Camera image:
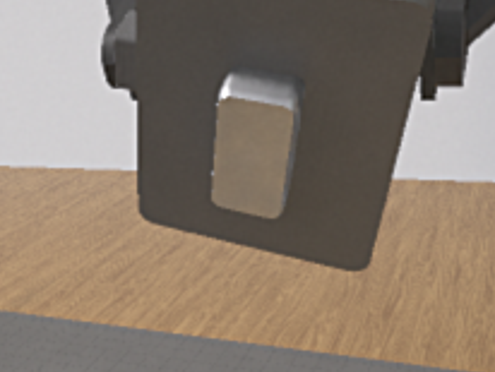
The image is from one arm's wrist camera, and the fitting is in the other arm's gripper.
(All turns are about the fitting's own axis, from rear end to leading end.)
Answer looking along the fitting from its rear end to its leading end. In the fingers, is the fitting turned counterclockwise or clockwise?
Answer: Counterclockwise
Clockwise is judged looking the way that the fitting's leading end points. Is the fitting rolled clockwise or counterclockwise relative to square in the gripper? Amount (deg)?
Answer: 13° counterclockwise
